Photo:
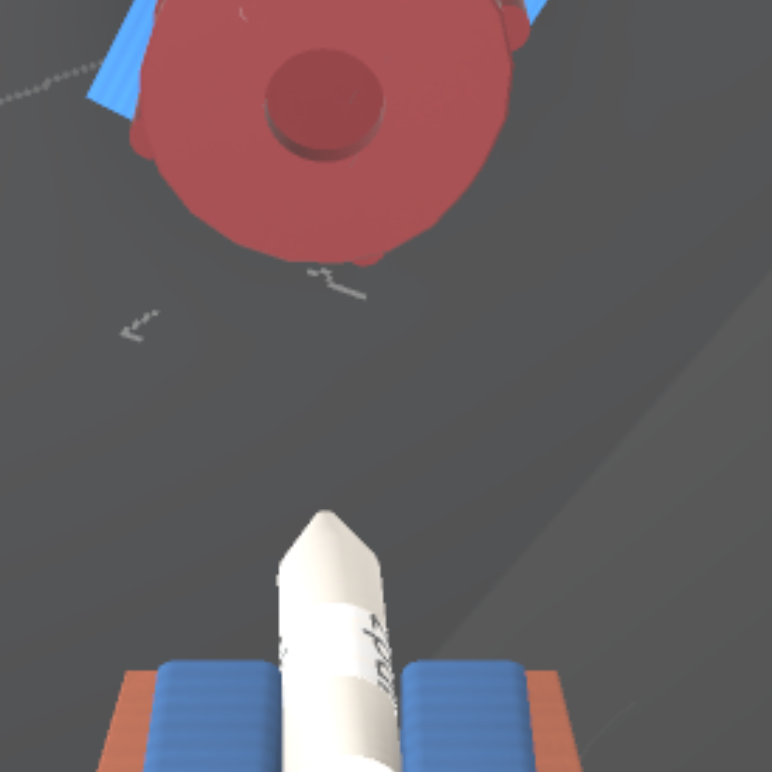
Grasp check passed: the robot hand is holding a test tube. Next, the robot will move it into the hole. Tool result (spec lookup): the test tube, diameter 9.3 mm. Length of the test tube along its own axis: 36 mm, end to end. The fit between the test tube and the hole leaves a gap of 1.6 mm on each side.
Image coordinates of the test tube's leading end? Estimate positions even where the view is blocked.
(325, 520)
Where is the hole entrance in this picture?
(324, 106)
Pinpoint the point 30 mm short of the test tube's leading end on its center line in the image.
(341, 744)
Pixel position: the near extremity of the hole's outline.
(324, 48)
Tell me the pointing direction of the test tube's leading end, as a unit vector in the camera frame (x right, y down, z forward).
[-0.06, -0.59, 0.80]
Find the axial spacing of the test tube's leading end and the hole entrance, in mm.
37.4 mm
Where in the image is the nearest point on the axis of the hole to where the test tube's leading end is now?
(321, 292)
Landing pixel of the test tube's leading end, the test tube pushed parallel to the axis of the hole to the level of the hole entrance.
(327, 313)
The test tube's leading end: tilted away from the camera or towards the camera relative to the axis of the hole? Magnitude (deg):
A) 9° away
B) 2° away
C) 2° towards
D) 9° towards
B
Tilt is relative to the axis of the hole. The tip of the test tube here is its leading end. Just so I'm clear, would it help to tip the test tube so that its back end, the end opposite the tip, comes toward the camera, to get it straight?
No
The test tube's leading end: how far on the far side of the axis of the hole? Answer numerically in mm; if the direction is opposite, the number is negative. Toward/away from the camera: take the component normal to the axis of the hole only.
24.9
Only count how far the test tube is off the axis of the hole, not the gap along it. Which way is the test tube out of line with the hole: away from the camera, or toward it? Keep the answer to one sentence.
It is out of line away from the camera.
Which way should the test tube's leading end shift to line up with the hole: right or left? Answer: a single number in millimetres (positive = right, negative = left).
-0.5
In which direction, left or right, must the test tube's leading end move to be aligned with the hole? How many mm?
left, 0.5 mm
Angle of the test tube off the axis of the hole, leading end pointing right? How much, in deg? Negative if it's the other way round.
-3
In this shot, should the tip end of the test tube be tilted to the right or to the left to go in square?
It should be tilted to the right.
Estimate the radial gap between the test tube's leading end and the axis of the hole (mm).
24.9 mm
